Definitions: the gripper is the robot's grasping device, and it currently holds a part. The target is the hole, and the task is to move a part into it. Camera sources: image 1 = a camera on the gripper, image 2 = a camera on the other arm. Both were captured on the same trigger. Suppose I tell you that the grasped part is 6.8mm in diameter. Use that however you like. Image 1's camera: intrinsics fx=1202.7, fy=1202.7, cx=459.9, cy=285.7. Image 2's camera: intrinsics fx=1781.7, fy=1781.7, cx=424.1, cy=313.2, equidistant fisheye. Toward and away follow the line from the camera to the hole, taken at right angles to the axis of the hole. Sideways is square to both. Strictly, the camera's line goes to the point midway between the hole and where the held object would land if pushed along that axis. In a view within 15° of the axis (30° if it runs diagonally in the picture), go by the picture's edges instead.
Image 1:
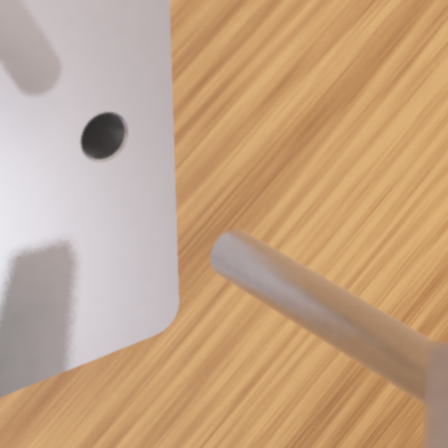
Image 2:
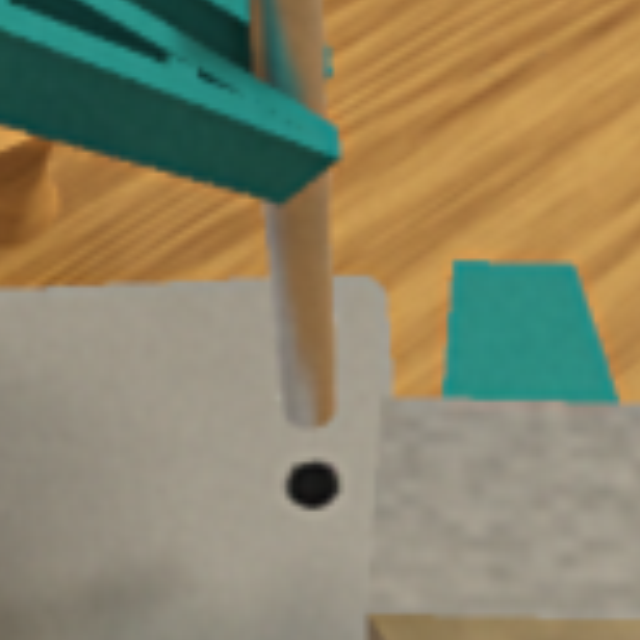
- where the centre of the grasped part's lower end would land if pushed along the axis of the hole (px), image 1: [107, 169]
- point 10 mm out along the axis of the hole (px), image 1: [144, 162]
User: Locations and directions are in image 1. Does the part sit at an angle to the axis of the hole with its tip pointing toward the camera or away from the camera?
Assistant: away
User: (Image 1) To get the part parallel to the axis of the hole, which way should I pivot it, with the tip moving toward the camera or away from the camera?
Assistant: toward
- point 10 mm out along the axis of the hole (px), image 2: [310, 447]
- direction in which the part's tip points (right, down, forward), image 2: [-0.02, 0.59, 0.81]
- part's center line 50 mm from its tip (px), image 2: [291, 117]
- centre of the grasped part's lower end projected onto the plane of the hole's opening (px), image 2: [315, 518]
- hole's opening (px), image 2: [312, 483]
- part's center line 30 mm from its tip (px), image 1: [385, 345]
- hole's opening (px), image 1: [104, 137]
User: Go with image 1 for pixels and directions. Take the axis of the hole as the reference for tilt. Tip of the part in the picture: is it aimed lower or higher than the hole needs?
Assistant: lower
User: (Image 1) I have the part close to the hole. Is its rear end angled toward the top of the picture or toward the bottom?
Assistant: Top
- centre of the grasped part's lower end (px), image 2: [308, 405]
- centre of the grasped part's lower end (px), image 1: [231, 252]
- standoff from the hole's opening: 29.8 mm
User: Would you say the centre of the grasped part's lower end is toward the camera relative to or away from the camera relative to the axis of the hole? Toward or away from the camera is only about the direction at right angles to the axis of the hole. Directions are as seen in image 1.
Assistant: away
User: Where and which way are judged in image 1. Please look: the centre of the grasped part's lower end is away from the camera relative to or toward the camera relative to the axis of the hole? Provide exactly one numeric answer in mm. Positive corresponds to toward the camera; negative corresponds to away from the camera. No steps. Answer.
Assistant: -3.7
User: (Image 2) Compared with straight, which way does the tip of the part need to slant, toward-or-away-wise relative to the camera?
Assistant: Away from the camera
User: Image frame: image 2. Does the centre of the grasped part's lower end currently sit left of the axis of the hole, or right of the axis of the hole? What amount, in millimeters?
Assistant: right, 0.1 mm
